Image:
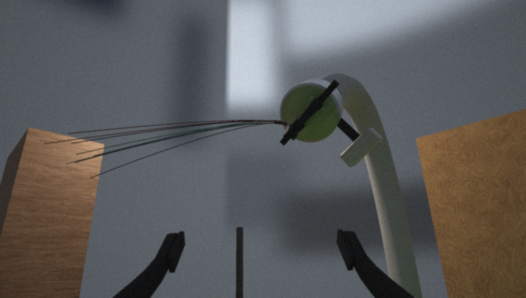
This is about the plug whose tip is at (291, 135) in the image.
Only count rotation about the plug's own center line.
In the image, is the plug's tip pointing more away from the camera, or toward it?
toward

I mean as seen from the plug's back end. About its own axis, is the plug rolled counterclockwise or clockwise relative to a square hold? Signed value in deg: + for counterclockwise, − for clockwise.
-4.5
